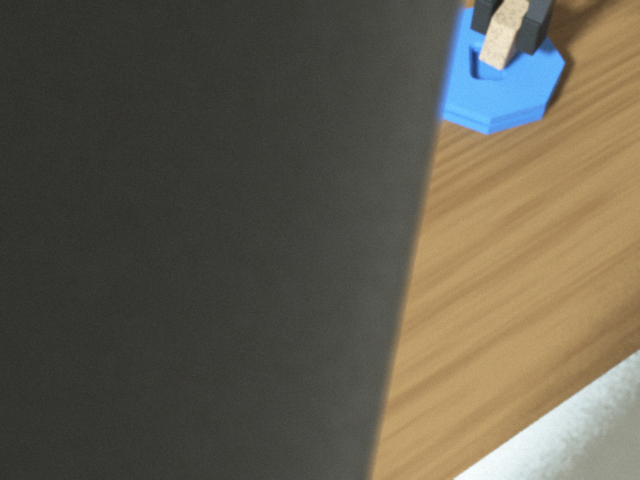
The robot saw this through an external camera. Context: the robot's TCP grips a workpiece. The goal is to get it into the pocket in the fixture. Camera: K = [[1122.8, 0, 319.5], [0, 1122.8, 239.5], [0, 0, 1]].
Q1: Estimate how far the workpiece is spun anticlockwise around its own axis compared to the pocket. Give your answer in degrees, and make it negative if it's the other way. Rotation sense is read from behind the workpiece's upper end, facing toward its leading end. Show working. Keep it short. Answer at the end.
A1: Across its leading end, its midline runs from [487, 45] to [511, 58]
Matched to the pocket, that would run from [485, 50] to [512, 53]
So it's rolled about 30° clockwise
=> -30

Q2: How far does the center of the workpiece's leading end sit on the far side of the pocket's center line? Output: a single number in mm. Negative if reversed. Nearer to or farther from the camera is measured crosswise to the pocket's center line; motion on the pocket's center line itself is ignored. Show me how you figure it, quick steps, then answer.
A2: Leading end at [499, 51], pocket at [487, 61]
Gap along the axis ≈ 3.2 mm
Pushed straight in, it lands at [498, 57]
Its miss has a component of 5.0 px further from the camera
Scale that way ≈ 1.98 px/mm
Offset = 5.0 / 1.98 = 2.5 mm
=> +2.5

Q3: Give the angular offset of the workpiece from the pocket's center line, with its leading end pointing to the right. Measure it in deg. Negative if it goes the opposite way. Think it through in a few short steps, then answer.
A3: Leading end at [499, 51]
20 mm back along its center line: [512, 15]
If it were straight, that would be at [507, 12]
The difference has a component of 5.1 px to the right
At about 2.84 px/mm, that's 5.1 / 2.84 = 1.8 mm
Its upper end leans asin(1.8 / 20) = 5° that way, so its leading end points to the left
=> -5

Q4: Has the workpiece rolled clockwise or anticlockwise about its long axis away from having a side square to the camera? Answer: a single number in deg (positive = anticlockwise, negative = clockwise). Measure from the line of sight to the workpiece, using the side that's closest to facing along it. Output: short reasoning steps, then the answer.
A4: Across its leading end, its midline runs from [487, 45] to [511, 58]
Square to the camera, that would run from [486, 47] to [512, 56]
So it's rolled about 13° clockwise
=> -13

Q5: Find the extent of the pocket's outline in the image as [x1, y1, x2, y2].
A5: [472, 44, 502, 78]

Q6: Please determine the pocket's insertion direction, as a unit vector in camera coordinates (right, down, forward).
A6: [-0.02, 0.56, 0.83]

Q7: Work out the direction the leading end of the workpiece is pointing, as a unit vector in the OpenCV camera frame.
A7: [-0.10, 0.51, 0.85]

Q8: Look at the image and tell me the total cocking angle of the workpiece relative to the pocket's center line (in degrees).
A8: 5
